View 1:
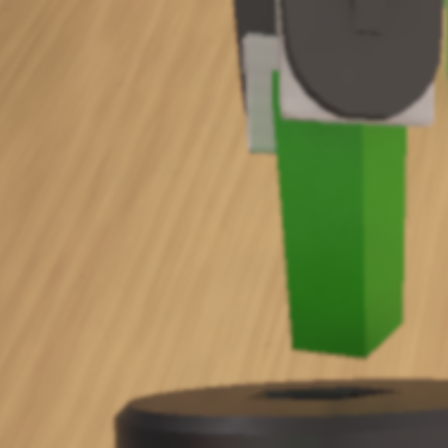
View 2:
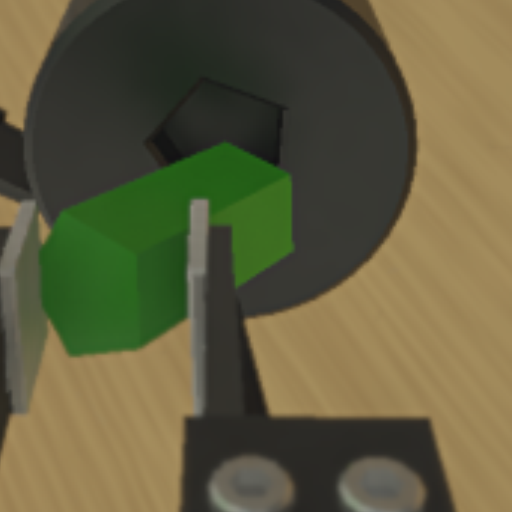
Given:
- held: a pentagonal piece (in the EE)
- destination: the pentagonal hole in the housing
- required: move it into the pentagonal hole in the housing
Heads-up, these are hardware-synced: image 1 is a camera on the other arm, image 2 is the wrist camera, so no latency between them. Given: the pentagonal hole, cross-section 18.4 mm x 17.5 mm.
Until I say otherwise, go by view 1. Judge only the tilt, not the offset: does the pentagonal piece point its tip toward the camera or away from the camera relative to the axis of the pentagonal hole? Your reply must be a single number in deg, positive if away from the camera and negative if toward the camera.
33
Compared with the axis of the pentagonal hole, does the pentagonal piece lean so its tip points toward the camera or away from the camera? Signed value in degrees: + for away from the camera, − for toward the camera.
33
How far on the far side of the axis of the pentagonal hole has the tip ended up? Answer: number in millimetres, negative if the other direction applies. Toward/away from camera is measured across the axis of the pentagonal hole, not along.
4
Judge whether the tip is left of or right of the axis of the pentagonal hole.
Right
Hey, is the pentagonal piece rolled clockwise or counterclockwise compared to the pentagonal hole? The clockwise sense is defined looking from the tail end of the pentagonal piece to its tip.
Counterclockwise
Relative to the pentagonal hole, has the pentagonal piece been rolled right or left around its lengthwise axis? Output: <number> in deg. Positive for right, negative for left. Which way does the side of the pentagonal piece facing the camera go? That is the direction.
8
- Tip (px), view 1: [341, 326]
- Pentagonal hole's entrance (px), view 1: [320, 393]
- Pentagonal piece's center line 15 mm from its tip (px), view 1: [338, 225]
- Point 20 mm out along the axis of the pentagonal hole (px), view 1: [315, 238]
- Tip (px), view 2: [244, 204]
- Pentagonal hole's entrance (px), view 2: [222, 147]
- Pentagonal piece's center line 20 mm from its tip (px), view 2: [154, 252]
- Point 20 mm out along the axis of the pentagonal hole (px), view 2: [223, 222]
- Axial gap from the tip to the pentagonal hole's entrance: 9 mm
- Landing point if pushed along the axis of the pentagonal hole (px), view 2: [243, 174]
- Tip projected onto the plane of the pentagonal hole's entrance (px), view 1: [343, 390]
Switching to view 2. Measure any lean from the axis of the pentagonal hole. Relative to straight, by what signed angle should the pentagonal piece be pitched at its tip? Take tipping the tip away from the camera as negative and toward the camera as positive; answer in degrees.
+11°
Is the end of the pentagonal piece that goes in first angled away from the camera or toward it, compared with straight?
away
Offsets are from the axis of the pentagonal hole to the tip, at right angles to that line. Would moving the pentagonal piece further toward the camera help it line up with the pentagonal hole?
Yes
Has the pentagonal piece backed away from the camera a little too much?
Yes
